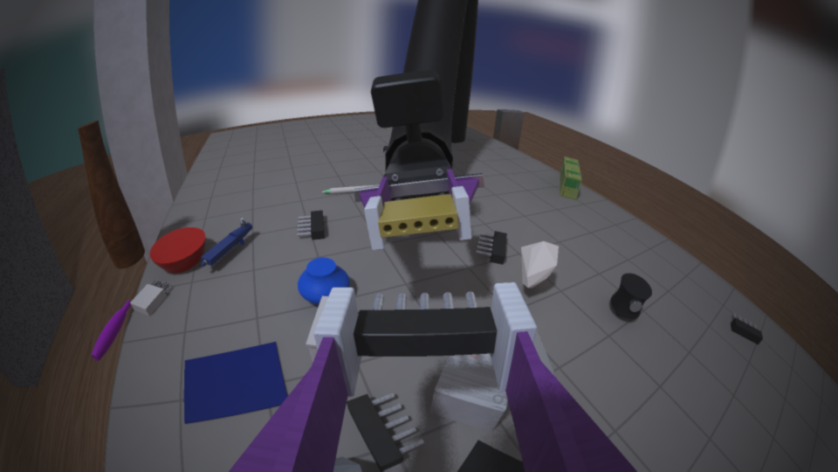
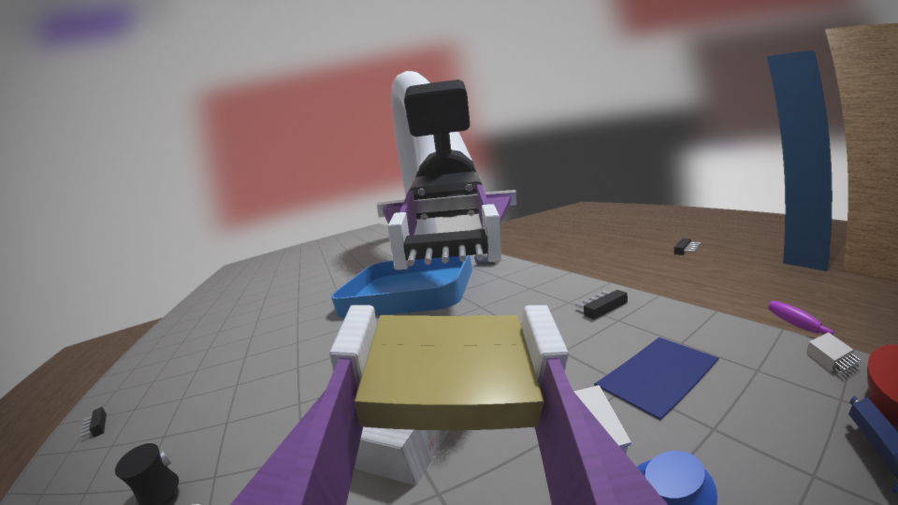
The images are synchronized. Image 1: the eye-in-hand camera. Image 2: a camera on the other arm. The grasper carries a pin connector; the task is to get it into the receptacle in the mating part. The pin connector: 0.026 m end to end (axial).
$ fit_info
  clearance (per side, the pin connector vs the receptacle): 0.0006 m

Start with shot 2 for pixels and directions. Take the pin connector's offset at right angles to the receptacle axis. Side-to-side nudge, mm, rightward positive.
1.7 mm
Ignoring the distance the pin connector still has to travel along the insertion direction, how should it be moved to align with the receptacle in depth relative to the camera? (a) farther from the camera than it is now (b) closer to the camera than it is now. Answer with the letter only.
b
